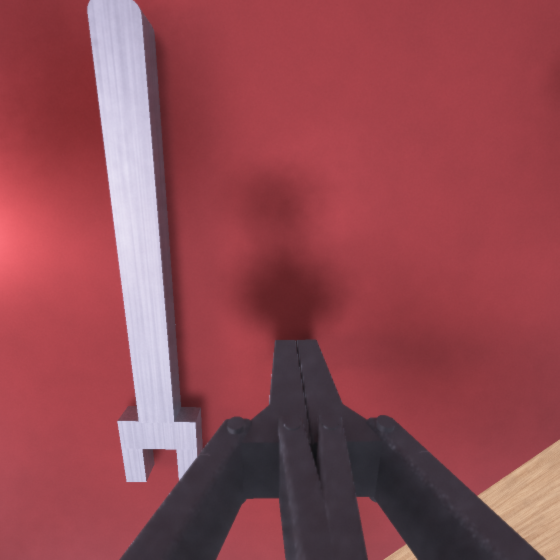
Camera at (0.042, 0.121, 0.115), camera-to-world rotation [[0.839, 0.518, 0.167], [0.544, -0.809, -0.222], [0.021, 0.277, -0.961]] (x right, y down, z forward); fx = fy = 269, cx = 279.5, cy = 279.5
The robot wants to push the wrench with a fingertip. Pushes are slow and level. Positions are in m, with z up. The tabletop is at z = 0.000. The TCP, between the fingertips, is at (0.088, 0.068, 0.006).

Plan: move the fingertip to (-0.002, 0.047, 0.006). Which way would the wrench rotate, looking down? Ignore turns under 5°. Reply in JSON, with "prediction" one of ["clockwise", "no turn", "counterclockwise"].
{"prediction": "no turn"}

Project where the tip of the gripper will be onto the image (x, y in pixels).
(91, 295)

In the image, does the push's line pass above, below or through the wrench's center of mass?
Through it
